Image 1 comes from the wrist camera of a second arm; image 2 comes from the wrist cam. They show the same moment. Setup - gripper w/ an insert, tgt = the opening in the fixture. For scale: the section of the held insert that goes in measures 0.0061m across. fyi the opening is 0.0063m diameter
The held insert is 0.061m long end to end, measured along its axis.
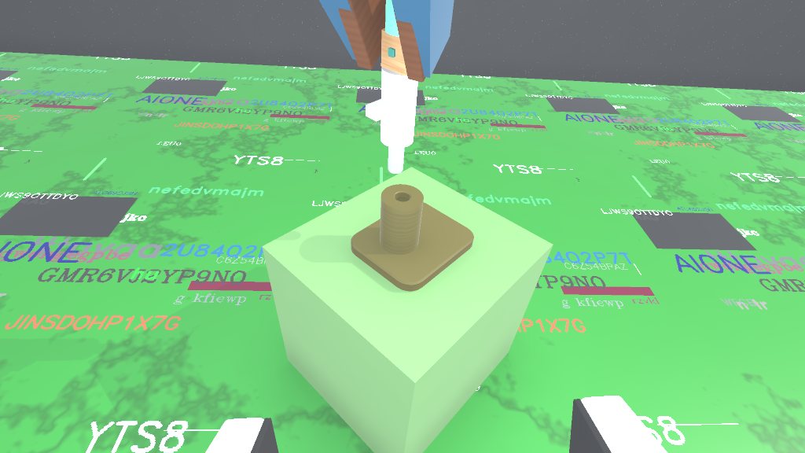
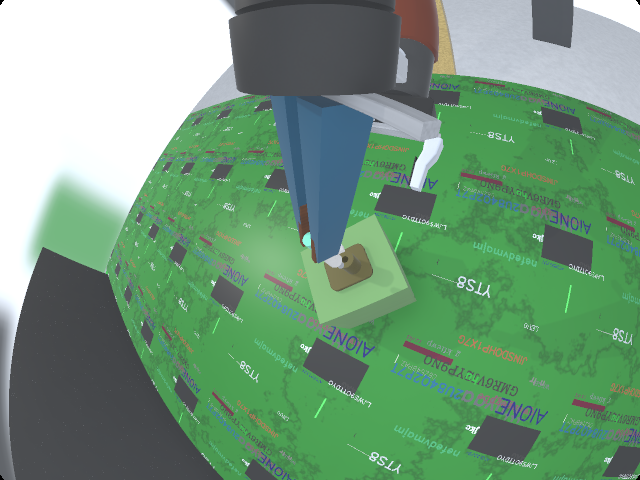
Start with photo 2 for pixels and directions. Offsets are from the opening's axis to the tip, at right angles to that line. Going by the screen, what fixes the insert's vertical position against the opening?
Bring it higher

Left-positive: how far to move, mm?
-1.0 mm

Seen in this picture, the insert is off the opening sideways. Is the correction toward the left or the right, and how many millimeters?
Toward the right, 1.0 mm
